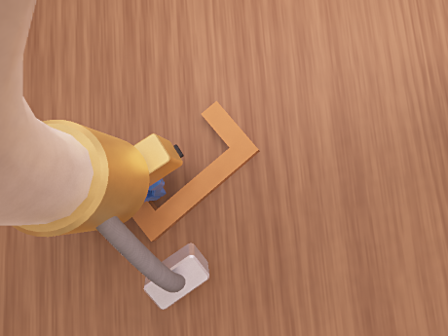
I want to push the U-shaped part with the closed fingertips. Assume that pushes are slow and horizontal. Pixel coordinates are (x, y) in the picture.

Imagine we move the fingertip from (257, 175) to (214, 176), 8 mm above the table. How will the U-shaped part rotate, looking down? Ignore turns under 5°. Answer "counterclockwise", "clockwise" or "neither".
counterclockwise
